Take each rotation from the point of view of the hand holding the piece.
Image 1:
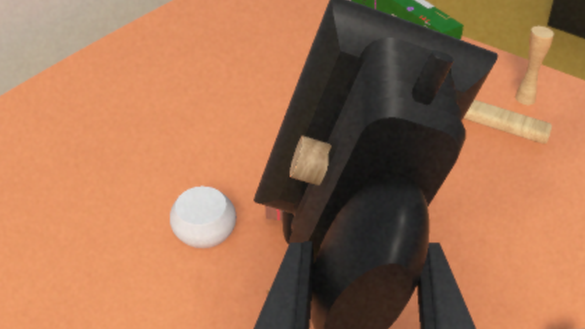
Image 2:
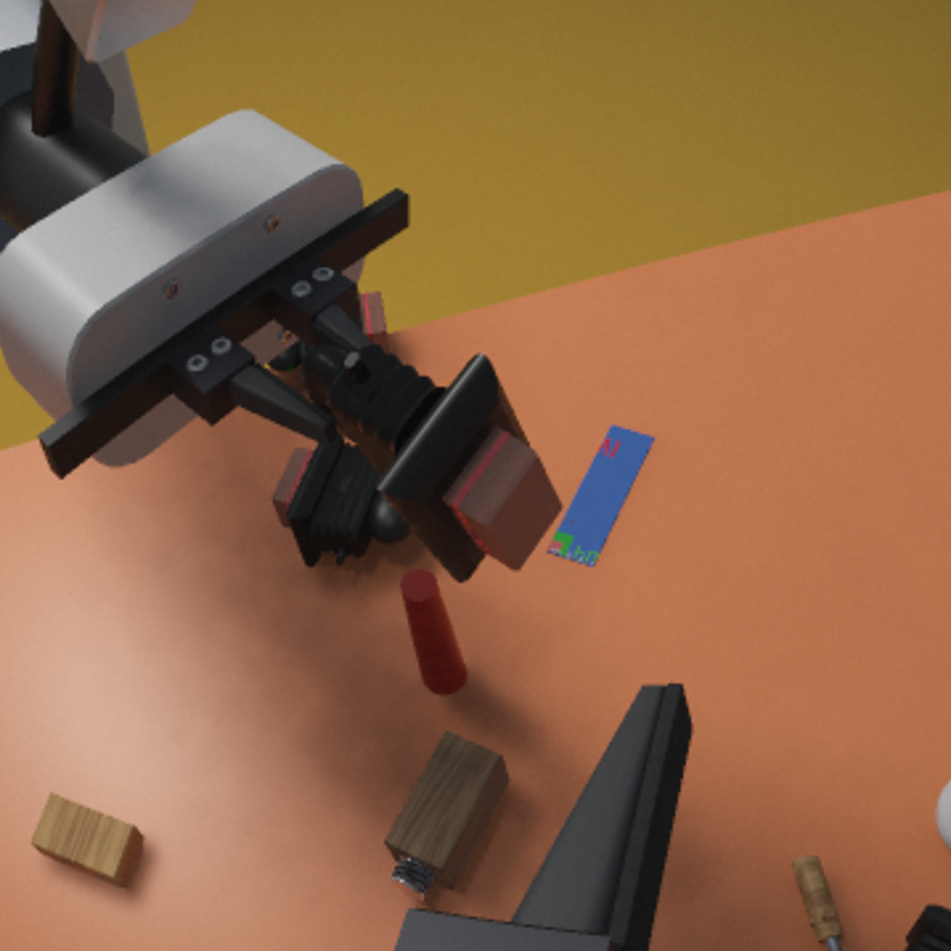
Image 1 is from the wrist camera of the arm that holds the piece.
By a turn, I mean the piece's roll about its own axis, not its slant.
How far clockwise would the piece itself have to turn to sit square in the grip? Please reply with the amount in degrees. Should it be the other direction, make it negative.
-21
